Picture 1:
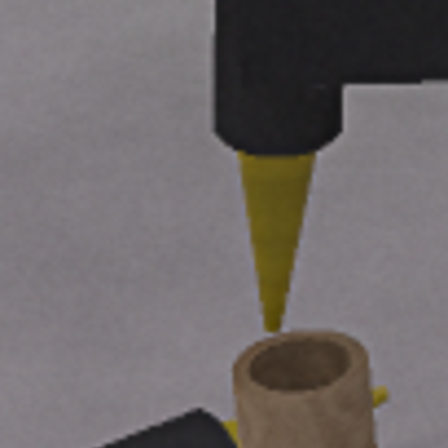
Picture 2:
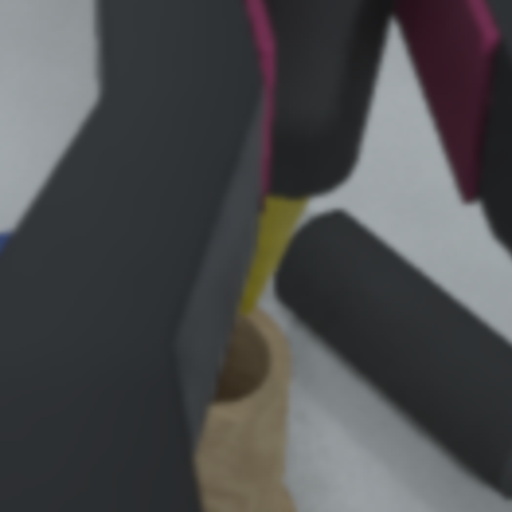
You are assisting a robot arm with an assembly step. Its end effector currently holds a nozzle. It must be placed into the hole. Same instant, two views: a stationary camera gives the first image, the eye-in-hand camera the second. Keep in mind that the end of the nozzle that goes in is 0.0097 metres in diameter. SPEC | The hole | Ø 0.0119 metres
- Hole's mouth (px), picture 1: (300, 364)
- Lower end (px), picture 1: (273, 329)
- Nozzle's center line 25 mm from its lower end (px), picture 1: (277, 129)
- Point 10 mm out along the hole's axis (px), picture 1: (293, 289)
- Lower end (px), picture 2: (244, 306)
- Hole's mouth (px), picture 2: (210, 353)
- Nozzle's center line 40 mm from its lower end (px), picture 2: (301, 21)
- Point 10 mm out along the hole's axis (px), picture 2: (212, 281)
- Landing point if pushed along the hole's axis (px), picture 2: (243, 325)
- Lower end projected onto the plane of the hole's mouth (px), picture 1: (274, 349)
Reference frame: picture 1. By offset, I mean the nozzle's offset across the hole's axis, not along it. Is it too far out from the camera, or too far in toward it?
Too far out from the camera, 4 mm.
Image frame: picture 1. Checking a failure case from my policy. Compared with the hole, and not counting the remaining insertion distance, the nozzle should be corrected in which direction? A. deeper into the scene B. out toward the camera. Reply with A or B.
B
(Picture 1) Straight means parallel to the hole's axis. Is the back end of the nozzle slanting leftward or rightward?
It slants rightward.
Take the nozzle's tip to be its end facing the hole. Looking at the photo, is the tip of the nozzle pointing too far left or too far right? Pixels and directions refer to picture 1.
It's pointing too far left.
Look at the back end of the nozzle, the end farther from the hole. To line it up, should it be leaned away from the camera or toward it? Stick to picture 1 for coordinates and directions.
Toward it
